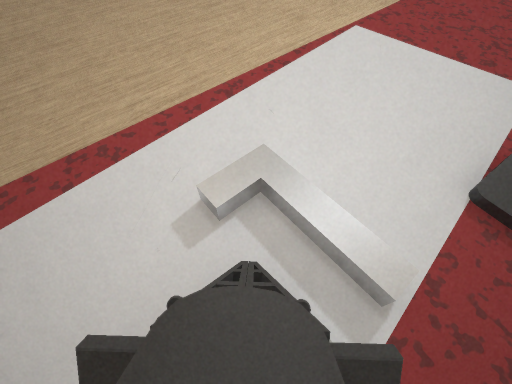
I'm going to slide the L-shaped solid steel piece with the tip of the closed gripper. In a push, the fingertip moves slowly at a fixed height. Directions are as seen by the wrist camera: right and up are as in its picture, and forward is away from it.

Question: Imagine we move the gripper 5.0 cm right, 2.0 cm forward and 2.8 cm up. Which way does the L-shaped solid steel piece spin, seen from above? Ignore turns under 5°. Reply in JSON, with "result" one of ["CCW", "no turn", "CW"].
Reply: {"result": "CCW"}
